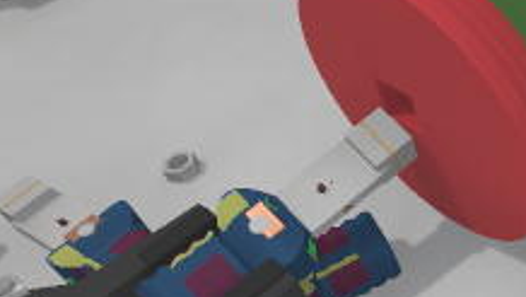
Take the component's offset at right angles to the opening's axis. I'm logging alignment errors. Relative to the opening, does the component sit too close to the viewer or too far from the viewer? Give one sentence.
It sits too far from the viewer.

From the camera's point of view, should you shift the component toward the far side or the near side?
The near side

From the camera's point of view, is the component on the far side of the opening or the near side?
The far side

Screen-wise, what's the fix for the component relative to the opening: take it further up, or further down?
Take it further up on the screen.

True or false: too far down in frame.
True

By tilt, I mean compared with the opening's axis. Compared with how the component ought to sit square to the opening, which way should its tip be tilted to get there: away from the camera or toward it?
Away from the camera
